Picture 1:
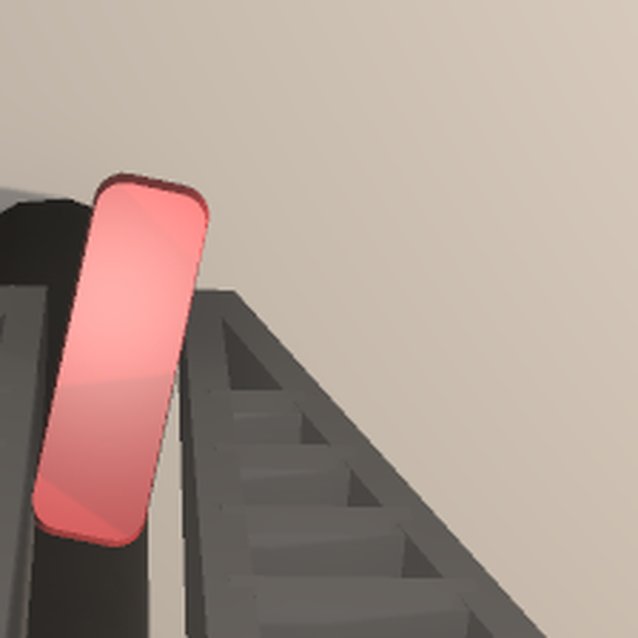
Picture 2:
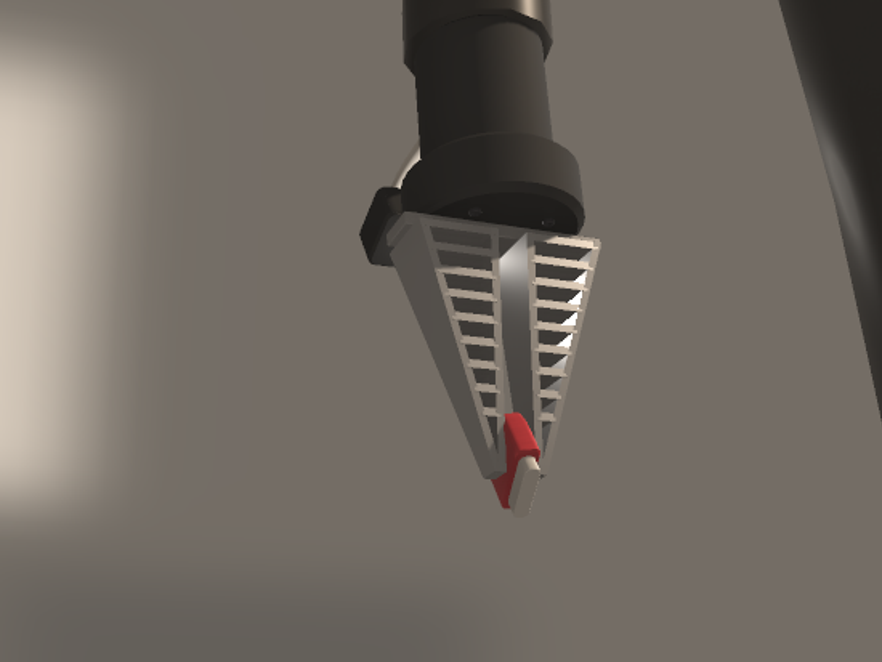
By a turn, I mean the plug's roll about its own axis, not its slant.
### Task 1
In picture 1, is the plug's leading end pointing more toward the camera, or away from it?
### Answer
Away
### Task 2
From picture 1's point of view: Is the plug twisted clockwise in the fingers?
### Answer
Yes
